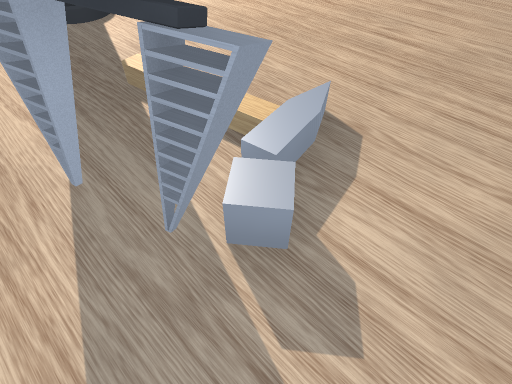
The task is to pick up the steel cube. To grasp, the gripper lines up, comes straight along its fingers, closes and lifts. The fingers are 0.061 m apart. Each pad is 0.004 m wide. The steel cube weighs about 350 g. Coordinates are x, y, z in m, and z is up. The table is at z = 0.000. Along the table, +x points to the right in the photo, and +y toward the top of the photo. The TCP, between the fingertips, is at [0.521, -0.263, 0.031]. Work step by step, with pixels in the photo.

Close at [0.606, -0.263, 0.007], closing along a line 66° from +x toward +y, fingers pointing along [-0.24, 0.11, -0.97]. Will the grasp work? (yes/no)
Open fingertips: [261, 276] and [299, 196]
Their height above the table: 0.007 m
Way in: clear.
The fingers overlap it by 0.029 m from their tips.
They meet a corner or a slope.
That's too steep for friction to hold.
Answer: no
